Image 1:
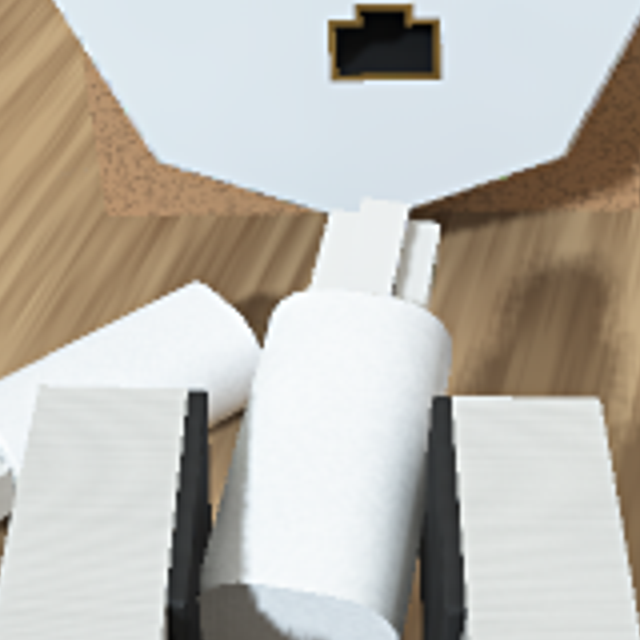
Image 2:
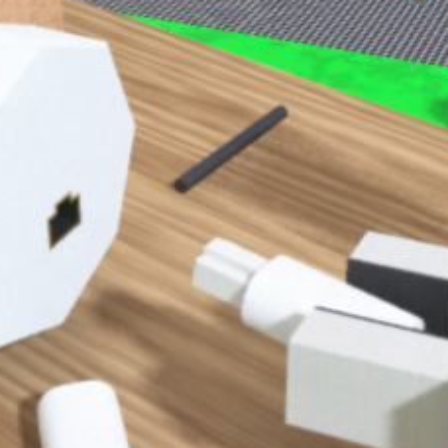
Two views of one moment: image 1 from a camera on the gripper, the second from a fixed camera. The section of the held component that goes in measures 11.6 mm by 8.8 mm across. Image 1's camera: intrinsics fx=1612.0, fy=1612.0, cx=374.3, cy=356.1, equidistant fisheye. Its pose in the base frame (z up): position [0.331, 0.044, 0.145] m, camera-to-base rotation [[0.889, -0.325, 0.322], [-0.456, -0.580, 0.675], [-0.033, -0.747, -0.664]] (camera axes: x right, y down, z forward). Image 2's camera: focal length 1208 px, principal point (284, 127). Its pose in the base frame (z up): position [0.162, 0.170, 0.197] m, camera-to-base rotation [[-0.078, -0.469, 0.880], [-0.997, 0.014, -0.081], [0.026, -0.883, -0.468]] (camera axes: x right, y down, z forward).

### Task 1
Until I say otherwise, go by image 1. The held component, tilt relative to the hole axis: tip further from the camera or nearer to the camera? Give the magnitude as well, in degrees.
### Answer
6° nearer

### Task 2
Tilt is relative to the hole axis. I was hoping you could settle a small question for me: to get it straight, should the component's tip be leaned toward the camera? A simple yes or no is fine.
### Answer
No

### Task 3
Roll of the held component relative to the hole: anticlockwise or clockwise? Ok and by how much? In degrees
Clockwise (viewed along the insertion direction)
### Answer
4° clockwise

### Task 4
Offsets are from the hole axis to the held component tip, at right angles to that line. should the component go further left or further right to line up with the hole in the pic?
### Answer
further left

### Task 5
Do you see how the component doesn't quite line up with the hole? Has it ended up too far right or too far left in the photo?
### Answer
It's ended up too far right.

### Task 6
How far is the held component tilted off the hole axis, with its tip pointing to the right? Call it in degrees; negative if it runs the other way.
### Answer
+7

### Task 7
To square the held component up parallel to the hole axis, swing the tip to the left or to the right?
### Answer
left

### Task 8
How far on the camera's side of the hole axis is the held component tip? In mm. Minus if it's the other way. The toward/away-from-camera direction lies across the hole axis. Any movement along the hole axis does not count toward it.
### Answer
-0.6

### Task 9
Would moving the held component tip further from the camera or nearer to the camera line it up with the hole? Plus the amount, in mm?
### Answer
0.6 mm nearer
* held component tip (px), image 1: (384, 237)
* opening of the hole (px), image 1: (384, 50)
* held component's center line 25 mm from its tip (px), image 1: (344, 415)
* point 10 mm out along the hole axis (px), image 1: (383, 92)
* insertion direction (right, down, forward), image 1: [0.03, -0.66, 0.75]
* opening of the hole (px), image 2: (64, 221)
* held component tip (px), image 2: (207, 261)
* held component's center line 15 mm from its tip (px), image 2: (263, 288)
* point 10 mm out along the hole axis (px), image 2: (100, 231)
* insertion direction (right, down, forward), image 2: [-0.91, -0.21, 0.35]
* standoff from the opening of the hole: 37.8 mm
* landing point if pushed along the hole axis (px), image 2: (66, 221)
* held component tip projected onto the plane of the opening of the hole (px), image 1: (390, 54)
